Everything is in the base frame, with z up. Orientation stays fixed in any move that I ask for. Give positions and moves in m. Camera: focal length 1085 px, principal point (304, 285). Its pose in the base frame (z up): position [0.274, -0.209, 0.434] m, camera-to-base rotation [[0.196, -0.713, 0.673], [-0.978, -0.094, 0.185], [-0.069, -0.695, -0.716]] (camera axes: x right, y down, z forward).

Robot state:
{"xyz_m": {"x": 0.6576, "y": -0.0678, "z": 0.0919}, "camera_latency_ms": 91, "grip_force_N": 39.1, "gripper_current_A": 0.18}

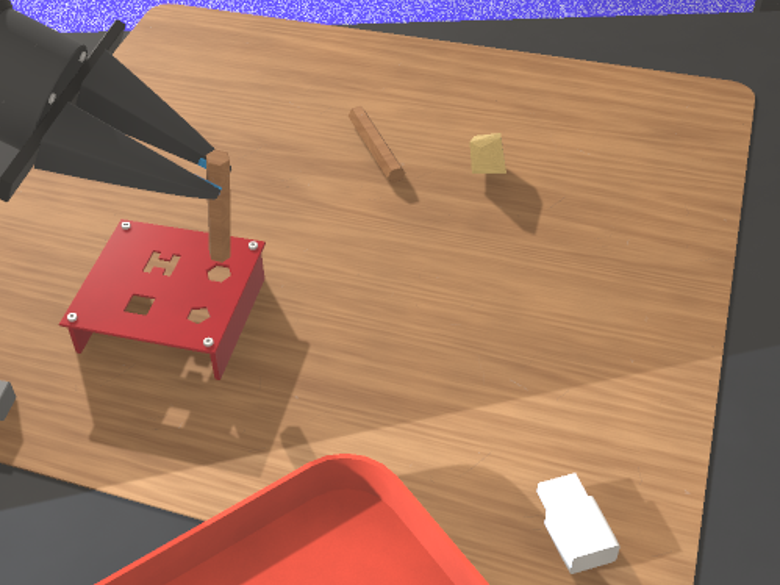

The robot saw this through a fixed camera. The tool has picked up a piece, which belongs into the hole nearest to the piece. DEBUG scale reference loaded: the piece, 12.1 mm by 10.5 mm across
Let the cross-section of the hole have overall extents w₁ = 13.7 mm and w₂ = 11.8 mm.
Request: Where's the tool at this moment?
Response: {"x": 0.6576, "y": -0.0678, "z": 0.0919}

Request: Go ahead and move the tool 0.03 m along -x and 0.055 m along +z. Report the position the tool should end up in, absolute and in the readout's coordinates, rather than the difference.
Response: {"x": 0.6276, "y": -0.0678, "z": 0.1469}
